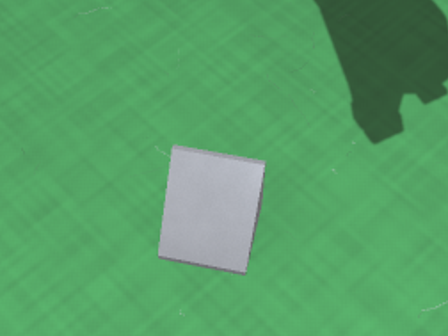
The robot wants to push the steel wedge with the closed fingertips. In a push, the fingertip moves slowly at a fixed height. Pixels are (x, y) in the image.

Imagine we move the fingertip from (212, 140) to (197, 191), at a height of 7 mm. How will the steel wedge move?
It slides, and turns counterclockwise by about 30° (seen from above).
